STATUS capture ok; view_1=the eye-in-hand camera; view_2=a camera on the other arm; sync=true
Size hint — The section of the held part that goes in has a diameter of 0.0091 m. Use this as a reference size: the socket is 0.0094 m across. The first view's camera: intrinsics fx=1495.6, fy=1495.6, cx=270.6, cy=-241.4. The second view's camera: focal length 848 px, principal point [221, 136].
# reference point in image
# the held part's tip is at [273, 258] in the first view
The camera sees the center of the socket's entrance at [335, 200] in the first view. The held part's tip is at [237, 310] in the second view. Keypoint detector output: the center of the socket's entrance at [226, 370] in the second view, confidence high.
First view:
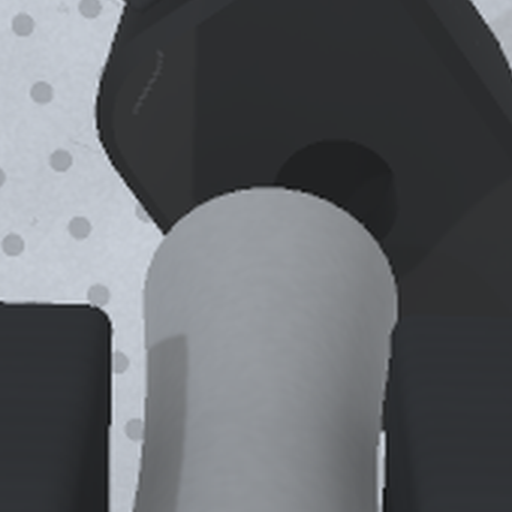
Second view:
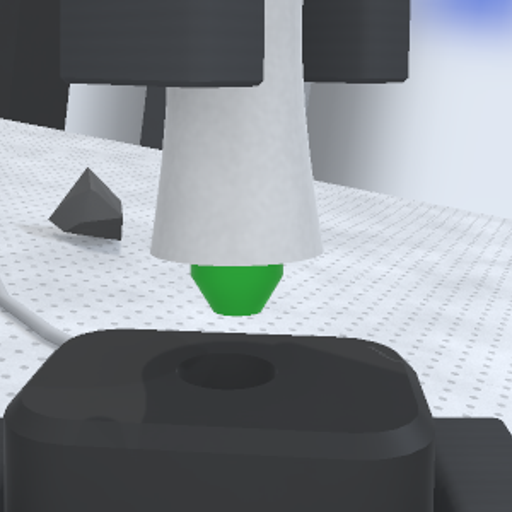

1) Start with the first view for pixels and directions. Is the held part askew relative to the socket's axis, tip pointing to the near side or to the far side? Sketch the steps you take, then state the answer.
If it were straight, the held part would be seen about 27° from end-on
It's seen about 30° from end-on
Its tail end leans 30 - 27 = 3° to the far side, so its tip points to the near side
Answer: near side
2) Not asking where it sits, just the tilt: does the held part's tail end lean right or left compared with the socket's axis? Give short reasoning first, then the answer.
Tip at [273, 258]
20 mm back along its center line: [260, 442]
If it were straight, that would be at [272, 425]
The difference has a component of 12.2 px left
At about 17.44 px/mm, that's 12.2 / 17.44 = 0.7 mm
Its tail end leans asin(0.7 / 20) = 2° that way, so its tip points right
Answer: left
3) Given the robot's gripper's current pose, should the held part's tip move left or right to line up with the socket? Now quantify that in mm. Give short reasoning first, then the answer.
Tip at [273, 258], socket at [335, 200]
Gap along the axis ≈ 4.2 mm
Pushed straight in, it lands at [273, 231]
Its miss has a component of 63.3 px left
Scale that way ≈ 13.67 px/mm
Offset = 63.3 / 13.67 = 4.6 mm
Answer: right, 4.6 mm
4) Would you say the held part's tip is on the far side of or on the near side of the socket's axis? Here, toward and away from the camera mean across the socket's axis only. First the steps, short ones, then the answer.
The first view: tip at [273, 258], socket at [335, 200]
The second view: tip at [237, 310], socket at [226, 370]
Let g be the gap along the axis, d the offset away from the first view's camera, and s the offset to the right in the first view
s ≈ -4.6 mm
In the first view it looks 3.6 mm out along the axis: 0.42 g + 0.9 d + 0.04 s = 3.6
In the second view it looks 5.7 mm out along the axis: 0.94 g + 0.21 d - 0.28 s = 5.7
Solving: g = 4.2 mm, d = 2.2 mm
Answer: far side
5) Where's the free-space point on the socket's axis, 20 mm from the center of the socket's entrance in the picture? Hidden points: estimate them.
[348, 347]
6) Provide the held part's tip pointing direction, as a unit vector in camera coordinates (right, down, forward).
[0.04, -0.20, 0.98]
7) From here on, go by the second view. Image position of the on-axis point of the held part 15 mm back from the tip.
[235, 157]
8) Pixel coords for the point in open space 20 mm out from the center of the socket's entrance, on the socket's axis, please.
[228, 155]
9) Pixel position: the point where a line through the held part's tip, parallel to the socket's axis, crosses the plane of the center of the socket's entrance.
[236, 351]
